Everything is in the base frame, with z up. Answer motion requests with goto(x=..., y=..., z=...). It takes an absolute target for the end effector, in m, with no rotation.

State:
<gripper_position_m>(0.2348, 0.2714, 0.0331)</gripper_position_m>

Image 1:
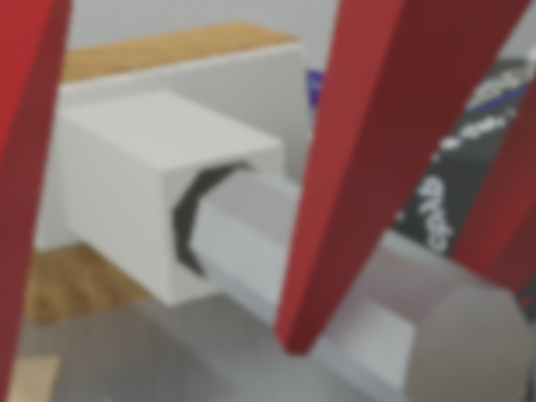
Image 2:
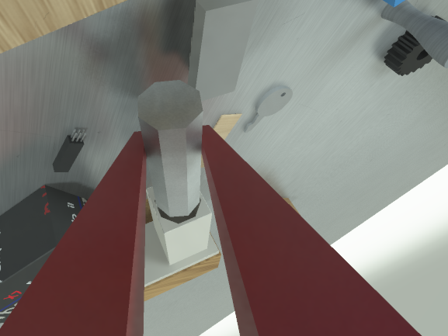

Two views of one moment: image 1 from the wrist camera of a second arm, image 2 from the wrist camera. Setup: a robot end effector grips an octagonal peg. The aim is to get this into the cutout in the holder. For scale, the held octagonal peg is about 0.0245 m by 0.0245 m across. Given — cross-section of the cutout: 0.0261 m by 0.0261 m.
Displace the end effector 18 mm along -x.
goto(x=0.2168, y=0.2714, z=0.0331)
